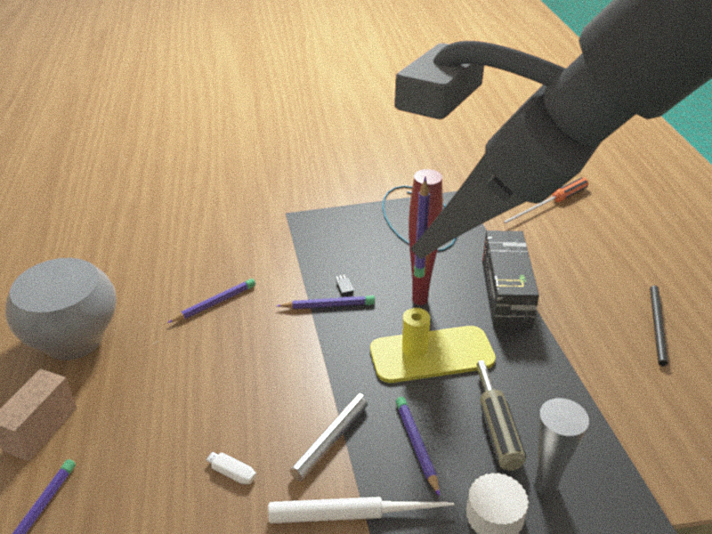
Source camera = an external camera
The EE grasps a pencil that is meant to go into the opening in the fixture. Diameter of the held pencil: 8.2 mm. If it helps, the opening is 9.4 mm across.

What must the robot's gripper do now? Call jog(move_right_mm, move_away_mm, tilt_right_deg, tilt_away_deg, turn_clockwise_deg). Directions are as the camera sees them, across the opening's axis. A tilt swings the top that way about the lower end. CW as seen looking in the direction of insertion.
jog(0.1, -0.1, 0, 0, 0)
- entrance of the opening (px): [416, 316]
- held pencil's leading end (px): [419, 275]
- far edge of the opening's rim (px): [416, 313]
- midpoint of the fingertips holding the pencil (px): [419, 249]
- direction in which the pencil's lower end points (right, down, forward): [0.00, 0.78, 0.62]
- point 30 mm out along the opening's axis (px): [418, 289]
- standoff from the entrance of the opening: 44.6 mm
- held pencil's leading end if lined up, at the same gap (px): [419, 275]
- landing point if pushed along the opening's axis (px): [416, 316]
